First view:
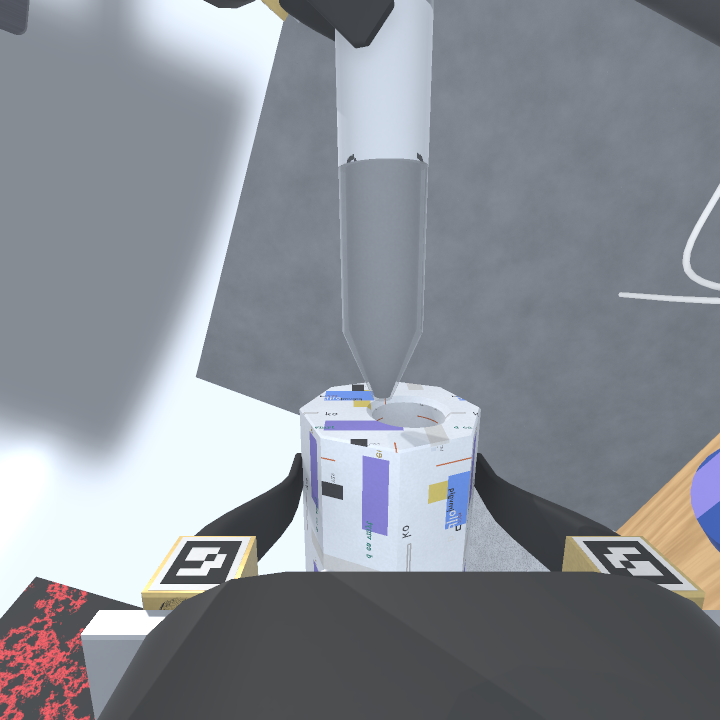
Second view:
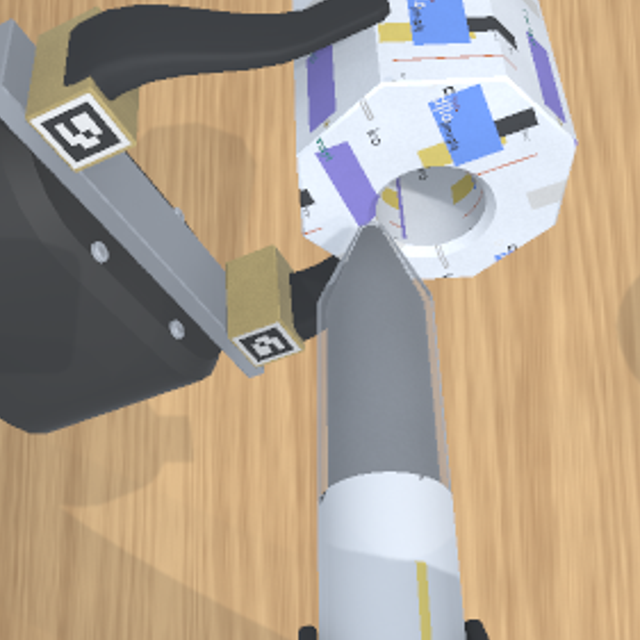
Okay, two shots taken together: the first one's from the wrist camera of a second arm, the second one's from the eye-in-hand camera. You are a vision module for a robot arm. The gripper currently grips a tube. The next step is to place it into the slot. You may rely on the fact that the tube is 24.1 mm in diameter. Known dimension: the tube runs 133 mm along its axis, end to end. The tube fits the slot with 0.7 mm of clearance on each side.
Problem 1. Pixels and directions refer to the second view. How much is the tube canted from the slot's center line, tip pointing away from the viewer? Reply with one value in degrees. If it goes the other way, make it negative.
0

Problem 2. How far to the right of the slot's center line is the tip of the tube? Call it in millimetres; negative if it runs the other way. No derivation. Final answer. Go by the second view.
-14

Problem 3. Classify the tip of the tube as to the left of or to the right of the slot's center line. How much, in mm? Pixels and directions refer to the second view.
left, 14 mm

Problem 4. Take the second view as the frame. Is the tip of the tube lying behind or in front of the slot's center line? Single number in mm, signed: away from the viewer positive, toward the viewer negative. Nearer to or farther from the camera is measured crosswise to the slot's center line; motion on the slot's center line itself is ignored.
-7

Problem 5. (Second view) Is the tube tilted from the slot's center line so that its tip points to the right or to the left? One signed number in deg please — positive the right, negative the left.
2

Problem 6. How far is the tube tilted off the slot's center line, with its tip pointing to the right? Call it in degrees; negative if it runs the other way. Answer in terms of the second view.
2
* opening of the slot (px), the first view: (408,410)
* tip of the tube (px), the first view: (382,397)
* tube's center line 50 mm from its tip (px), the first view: (382,232)
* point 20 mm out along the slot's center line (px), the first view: (410,354)
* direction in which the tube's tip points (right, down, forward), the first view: [0.02, 0.96, 0.27]
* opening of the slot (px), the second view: (431,214)
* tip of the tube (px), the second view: (371,230)
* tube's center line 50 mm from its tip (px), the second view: (381,425)
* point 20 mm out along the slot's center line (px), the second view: (440,281)
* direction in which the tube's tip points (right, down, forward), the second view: [-0.01, -0.84, 0.54]
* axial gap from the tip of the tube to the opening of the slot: 9 mm
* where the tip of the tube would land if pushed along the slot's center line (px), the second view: (369,202)
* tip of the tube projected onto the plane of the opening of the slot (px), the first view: (381,423)

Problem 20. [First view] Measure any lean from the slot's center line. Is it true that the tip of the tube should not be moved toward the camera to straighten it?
No

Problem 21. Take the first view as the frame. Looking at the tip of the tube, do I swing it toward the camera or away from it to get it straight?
Toward
